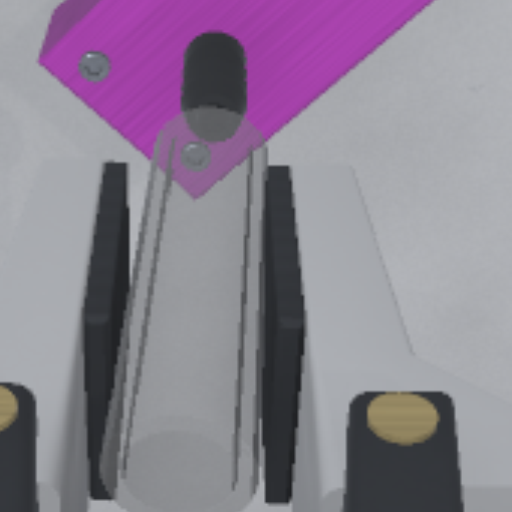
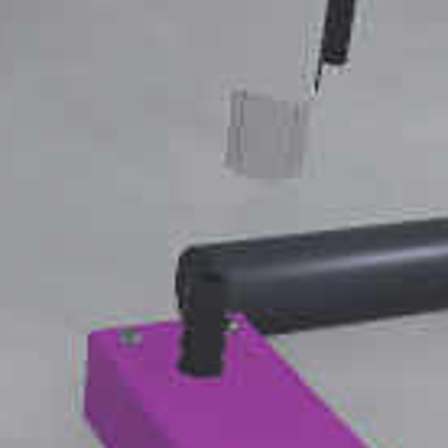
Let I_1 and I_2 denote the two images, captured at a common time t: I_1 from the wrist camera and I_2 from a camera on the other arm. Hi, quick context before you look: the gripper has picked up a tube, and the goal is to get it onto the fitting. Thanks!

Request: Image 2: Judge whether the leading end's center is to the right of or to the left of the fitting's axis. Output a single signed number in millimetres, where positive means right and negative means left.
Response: 6.4
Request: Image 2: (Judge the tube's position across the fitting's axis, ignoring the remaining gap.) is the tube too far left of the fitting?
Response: no
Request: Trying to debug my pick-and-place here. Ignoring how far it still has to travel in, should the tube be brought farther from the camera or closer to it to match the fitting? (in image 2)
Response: Farther
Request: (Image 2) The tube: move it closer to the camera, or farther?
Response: Farther
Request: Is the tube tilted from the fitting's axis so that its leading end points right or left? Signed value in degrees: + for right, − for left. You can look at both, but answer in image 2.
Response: 1
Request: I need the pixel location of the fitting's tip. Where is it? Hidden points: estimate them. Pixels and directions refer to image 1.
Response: (213, 118)
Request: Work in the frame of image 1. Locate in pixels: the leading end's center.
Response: (210, 156)
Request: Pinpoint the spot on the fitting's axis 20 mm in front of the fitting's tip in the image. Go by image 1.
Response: (211, 206)
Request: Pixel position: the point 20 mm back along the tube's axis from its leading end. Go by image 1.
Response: (199, 269)
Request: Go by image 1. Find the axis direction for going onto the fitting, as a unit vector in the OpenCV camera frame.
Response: [0.01, -0.50, 0.86]
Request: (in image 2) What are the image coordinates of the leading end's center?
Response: (263, 167)
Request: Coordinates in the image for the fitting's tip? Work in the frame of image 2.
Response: (210, 278)
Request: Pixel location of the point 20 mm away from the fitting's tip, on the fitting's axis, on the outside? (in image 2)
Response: (223, 165)
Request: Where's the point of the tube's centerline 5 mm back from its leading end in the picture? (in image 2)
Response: (267, 137)
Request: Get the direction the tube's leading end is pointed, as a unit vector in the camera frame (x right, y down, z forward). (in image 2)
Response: [-0.09, 0.89, 0.44]
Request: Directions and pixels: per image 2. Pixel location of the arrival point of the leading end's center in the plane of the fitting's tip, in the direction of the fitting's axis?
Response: (248, 287)
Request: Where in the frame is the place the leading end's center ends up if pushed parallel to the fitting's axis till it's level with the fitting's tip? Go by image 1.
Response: (213, 68)
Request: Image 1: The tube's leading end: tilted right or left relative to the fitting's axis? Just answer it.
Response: Right
